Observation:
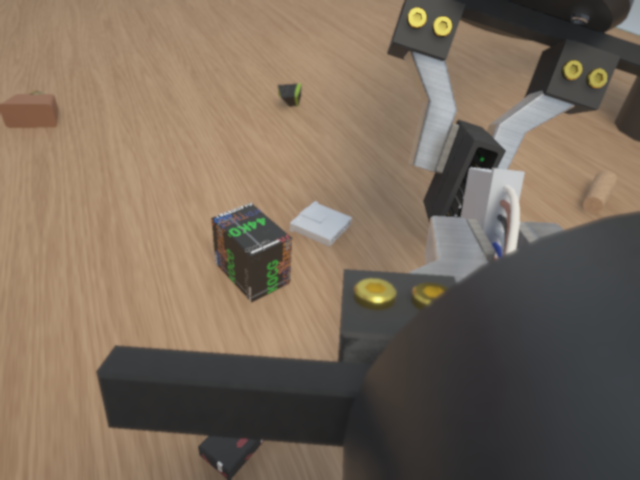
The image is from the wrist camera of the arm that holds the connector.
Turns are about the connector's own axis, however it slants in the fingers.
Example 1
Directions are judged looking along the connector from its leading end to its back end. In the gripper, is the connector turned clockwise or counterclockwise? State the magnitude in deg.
Counterclockwise, 3 degrees
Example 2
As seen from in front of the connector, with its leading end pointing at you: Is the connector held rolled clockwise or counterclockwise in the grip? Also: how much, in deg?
Counterclockwise, 3 degrees
